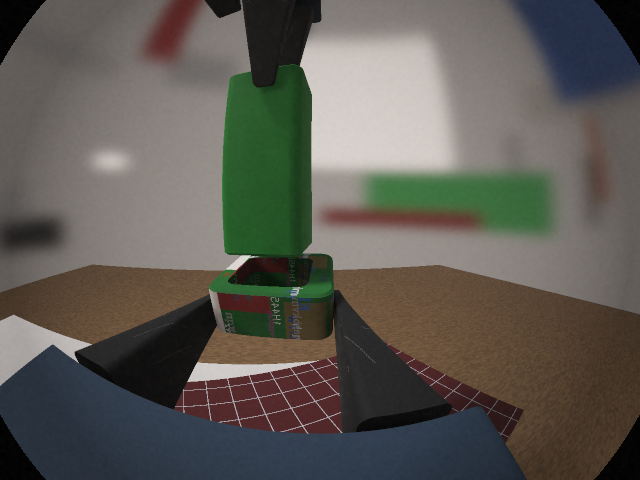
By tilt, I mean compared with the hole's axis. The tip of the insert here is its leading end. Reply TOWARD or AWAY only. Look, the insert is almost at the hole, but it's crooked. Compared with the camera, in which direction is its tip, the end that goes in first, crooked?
TOWARD
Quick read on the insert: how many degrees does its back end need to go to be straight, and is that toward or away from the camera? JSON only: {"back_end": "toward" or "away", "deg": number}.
{"back_end": "toward", "deg": 6}
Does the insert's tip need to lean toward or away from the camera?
It needs to lean away from the camera.
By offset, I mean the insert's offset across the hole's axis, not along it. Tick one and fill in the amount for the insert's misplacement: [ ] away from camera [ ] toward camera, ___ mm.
Away from camera, 3.7 mm
